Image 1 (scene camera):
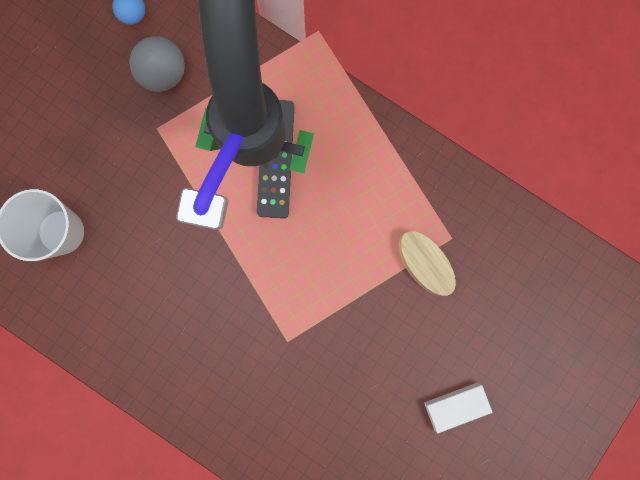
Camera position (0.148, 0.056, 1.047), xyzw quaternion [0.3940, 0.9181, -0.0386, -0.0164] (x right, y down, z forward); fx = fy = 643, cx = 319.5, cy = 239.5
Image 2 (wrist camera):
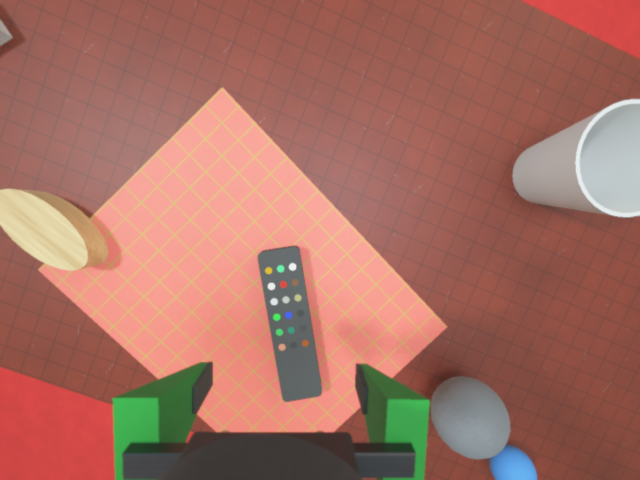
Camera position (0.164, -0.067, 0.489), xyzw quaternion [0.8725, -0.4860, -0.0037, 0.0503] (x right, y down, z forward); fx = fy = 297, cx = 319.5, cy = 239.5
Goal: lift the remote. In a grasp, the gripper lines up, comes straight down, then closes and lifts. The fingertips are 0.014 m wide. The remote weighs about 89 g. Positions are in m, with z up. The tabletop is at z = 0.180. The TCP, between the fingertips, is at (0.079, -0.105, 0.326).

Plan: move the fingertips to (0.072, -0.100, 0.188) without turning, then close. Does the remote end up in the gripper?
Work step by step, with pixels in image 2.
Open fingertips: (248, 304) and (326, 305)
Their height above the table: 0.008 m
Way in: clear.
The fingers overlap it by 0.009 m from their tips.
Width at the pads: 0.044 m
Once gripped, the pads press on it about 10° from head-on.
Weight: about 89 g
Center of mass: (291, 323), 0.020 m horizontally from the middle of where it's gripped
The pads can hold that.
Answer: Yes

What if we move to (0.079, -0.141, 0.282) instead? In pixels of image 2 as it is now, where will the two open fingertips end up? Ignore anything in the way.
(276, 364) and (386, 365)

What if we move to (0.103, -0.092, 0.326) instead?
(214, 326) and (358, 328)
